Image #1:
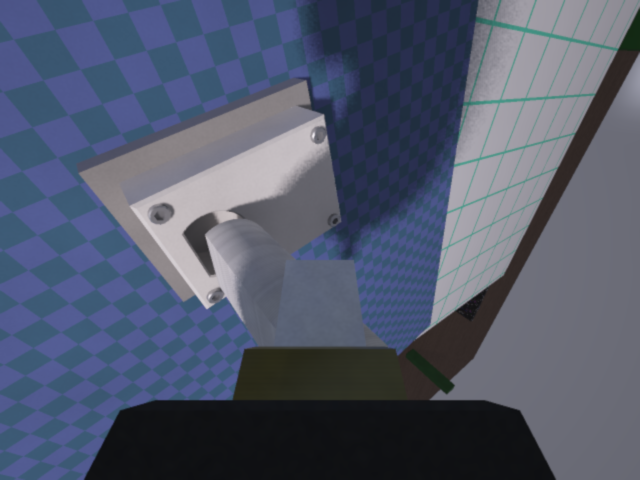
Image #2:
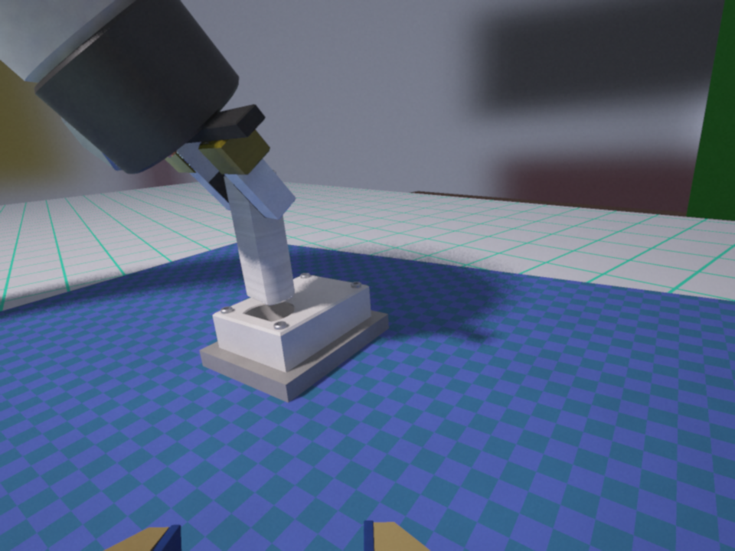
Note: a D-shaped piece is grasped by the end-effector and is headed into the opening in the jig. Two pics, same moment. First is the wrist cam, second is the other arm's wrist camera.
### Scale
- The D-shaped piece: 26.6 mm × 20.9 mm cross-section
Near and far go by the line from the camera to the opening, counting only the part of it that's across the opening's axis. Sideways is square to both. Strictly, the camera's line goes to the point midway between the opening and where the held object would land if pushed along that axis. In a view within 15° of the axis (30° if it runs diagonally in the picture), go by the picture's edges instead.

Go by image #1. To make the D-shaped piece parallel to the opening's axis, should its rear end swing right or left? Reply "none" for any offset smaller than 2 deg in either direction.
none

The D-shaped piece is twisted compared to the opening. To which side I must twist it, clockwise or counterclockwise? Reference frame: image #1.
Counterclockwise
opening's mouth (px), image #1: [218, 245]
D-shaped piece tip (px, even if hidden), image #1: [232, 251]
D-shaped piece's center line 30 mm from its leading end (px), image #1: [273, 302]
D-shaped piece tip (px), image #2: [270, 296]
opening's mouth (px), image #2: [268, 311]
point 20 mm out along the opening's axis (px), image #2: [263, 276]
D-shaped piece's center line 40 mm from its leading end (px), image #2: [256, 222]
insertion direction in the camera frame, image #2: [0.07, 0.94, 0.32]
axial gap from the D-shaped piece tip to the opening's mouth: 8 mm
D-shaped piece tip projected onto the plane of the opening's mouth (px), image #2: [272, 309]
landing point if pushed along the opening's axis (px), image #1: [224, 241]

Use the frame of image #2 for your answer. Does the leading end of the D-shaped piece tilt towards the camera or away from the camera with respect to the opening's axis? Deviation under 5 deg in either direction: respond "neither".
neither

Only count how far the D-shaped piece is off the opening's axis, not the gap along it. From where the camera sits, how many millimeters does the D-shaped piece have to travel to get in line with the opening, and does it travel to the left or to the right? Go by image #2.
2 mm, to the left

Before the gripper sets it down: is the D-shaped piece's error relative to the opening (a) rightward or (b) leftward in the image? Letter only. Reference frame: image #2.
a
